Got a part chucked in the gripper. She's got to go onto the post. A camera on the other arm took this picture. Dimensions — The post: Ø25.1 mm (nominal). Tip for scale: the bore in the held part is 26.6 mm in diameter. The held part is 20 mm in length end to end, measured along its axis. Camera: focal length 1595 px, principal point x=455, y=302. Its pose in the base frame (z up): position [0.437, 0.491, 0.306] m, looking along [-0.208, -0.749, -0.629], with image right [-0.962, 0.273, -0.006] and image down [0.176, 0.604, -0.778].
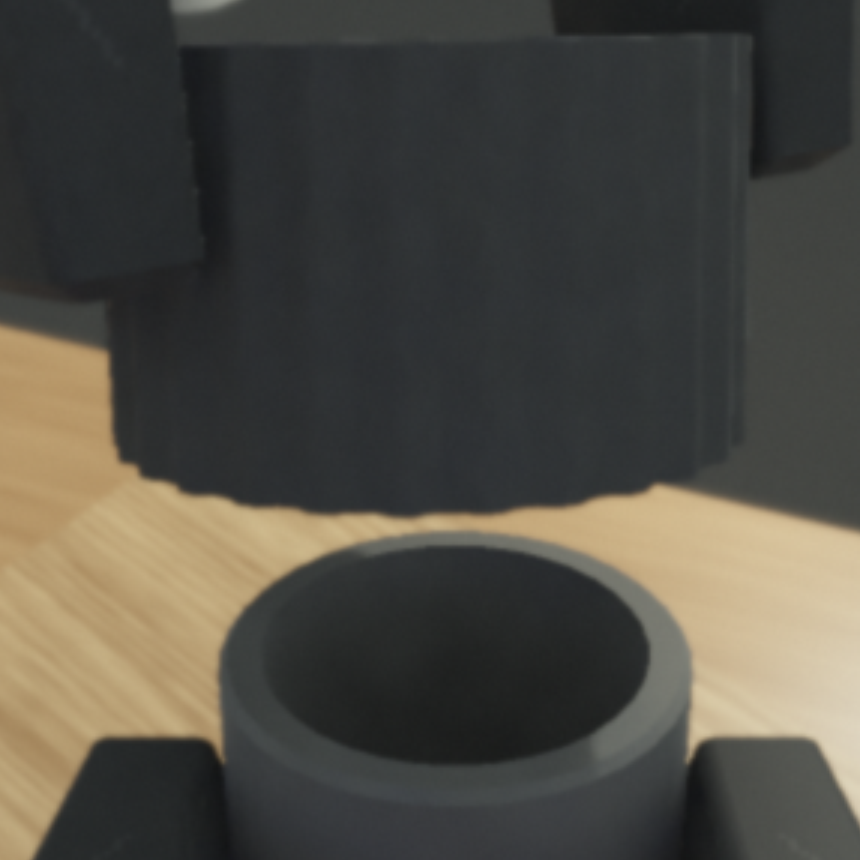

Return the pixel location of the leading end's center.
x=430, y=424

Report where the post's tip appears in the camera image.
x=455, y=643

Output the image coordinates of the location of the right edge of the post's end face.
x=681, y=641

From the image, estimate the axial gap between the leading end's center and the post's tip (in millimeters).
12 mm

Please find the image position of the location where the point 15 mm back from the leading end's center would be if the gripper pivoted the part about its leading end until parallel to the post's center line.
x=428, y=145

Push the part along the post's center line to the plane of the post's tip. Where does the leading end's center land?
x=431, y=618

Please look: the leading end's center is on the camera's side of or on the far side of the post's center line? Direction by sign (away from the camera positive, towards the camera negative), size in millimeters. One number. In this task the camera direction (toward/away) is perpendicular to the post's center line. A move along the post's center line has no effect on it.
+2

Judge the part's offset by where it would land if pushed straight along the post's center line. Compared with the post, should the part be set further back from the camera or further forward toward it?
Further forward

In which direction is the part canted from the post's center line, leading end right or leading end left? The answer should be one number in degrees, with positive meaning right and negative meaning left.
+0.8

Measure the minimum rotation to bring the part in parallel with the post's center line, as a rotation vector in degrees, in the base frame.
[-11, 2, 0]

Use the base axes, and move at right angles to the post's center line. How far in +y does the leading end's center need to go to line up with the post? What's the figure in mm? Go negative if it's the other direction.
+3

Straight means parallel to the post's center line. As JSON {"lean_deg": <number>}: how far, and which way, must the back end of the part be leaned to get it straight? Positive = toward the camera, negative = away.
{"lean_deg": 11.7}

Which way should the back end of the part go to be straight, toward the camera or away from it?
Toward the camera, by 11.7°.

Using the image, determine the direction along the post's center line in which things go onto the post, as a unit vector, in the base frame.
[0.09, 0.29, -0.95]

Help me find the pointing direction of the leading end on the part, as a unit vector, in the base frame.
[0.12, 0.47, -0.87]
